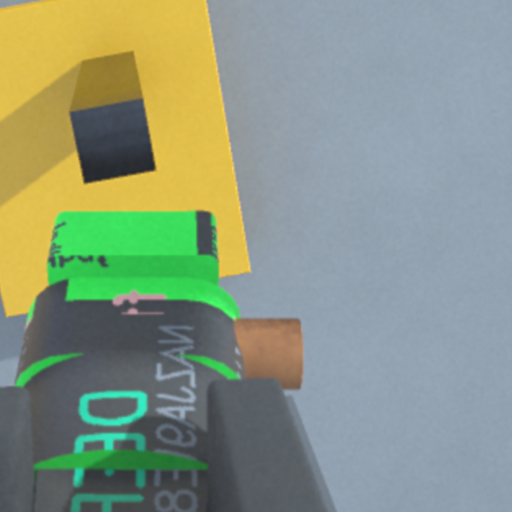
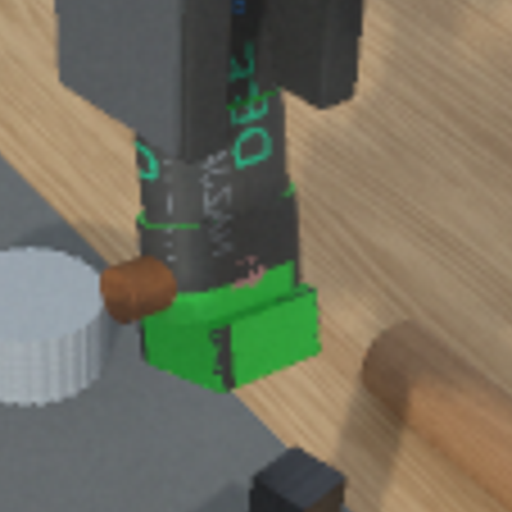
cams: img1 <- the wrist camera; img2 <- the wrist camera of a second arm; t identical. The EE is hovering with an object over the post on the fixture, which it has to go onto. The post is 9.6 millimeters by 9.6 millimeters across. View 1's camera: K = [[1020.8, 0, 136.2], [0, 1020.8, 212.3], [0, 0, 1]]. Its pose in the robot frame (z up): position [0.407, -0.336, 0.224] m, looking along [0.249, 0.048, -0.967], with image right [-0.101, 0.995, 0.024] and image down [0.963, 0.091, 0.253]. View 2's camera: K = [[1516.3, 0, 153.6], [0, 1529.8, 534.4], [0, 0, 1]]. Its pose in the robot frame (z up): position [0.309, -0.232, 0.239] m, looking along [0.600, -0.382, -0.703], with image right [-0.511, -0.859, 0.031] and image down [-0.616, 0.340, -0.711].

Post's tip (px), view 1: (113,141)
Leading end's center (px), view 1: (137,275)
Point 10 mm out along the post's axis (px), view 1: (113,157)
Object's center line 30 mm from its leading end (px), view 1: (126,463)
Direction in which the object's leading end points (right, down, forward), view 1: [0.03, -0.53, 0.84]
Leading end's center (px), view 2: (230,357)
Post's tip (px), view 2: (299,476)
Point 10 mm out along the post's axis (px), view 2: (306,421)
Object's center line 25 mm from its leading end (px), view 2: (215,177)
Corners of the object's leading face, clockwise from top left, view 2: (138,361), (238,322), (325,352), (221,396)
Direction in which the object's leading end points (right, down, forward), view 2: [0.11, 0.87, 0.48]
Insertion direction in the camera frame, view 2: [-0.03, 0.71, 0.70]
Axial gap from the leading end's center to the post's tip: 13.3 mm
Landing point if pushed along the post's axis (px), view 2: (224,431)
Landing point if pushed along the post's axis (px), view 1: (134,243)
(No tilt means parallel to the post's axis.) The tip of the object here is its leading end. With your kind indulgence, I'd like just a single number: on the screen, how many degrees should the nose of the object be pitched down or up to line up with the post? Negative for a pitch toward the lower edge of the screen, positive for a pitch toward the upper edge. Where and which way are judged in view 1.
-18°
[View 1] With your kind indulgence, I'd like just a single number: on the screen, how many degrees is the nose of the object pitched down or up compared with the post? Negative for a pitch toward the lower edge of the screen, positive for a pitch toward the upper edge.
+18°
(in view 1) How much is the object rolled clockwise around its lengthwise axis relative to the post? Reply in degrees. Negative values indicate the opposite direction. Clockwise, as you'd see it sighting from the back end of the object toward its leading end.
9
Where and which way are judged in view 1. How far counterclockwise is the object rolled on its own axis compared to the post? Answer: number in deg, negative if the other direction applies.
-9
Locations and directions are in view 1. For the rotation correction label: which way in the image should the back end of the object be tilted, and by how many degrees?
Right, 3°
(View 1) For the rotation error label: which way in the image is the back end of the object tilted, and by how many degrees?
Left, 3°
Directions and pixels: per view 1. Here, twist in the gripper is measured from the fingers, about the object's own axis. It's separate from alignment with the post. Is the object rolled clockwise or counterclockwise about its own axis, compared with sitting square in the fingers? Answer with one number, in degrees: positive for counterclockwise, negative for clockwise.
1
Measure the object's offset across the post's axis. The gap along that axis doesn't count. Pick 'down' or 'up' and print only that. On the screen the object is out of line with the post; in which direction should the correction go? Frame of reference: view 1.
up
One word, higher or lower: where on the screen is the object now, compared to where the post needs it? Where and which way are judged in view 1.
lower
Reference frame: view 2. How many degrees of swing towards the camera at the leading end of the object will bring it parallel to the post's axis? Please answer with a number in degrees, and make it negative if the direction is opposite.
-15
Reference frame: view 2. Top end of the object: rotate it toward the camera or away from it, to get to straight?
Toward
